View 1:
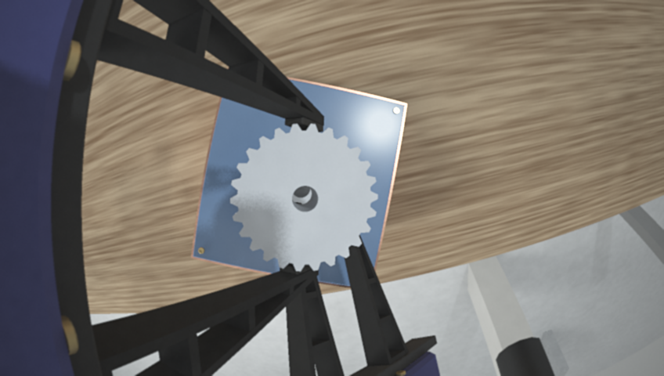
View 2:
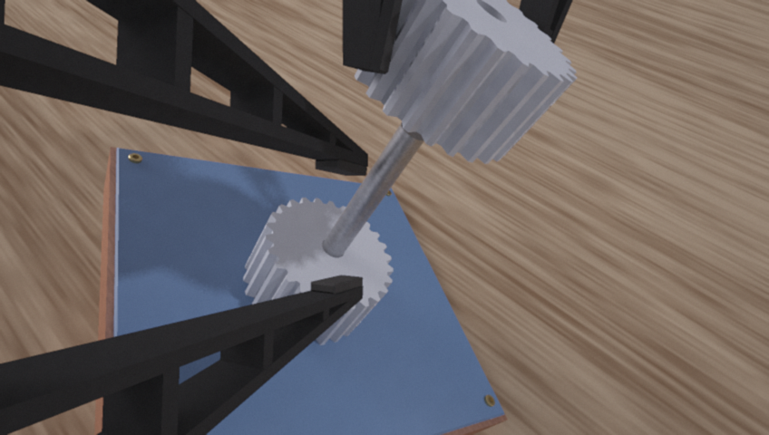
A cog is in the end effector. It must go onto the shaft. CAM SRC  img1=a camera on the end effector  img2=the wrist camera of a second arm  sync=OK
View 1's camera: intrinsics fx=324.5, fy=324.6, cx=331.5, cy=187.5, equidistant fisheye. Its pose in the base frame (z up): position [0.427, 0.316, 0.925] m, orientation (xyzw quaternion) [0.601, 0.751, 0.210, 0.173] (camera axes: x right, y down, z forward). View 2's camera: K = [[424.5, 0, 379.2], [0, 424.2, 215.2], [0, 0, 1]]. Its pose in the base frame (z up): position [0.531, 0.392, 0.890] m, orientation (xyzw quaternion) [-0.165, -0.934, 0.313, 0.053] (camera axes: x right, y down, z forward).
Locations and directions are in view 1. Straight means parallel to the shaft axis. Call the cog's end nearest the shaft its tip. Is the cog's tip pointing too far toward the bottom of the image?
No

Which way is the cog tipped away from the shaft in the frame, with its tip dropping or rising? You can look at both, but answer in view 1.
rising

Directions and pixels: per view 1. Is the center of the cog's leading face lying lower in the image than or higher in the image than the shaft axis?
lower

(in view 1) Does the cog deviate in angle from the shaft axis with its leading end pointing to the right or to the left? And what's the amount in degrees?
left, 2.7°

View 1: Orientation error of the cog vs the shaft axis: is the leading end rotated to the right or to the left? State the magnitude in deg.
left, 2.7°
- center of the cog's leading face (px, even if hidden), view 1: (300, 193)
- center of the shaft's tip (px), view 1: (300, 188)
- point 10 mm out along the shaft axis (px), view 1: (301, 188)
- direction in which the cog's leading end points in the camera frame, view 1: [-0.15, -0.06, 0.99]
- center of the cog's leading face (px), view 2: (432, 95)
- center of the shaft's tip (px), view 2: (413, 130)
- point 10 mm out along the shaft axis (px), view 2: (435, 98)
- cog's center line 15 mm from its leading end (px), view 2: (470, 40)
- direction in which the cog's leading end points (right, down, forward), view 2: [-0.48, 0.62, 0.62]
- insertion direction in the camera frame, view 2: [-0.48, 0.66, 0.58]
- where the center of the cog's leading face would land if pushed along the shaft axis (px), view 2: (409, 130)
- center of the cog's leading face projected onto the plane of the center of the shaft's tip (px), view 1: (300, 192)
